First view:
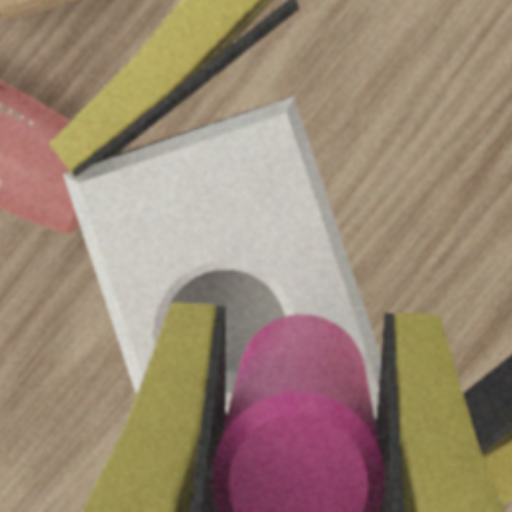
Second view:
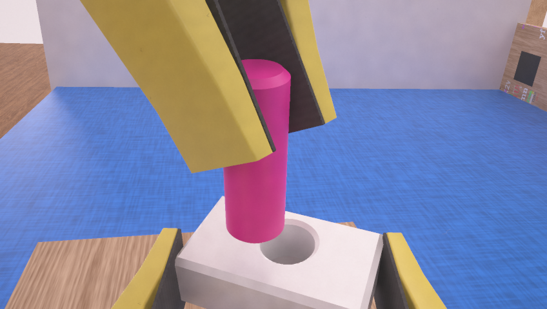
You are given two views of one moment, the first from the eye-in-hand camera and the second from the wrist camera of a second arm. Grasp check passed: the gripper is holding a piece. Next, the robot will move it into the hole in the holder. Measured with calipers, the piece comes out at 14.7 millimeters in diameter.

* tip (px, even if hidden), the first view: [302, 375]
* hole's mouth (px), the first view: [225, 333]
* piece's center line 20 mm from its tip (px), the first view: [300, 418]
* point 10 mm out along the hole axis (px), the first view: [224, 349]
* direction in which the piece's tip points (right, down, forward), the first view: [0.02, 0.03, 1.00]
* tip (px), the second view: [255, 227]
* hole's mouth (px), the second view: [287, 240]
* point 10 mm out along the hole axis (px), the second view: [287, 212]
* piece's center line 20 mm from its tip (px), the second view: [255, 160]
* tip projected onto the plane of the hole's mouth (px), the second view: [256, 254]
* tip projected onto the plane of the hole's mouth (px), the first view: [298, 358]
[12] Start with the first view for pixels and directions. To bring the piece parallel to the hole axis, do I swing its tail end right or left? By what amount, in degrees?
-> 3° right
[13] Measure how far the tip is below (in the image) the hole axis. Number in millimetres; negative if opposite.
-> 3.1
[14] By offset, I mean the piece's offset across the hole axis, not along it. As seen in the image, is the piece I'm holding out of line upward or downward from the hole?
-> downward
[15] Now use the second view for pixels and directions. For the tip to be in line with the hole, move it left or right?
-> right
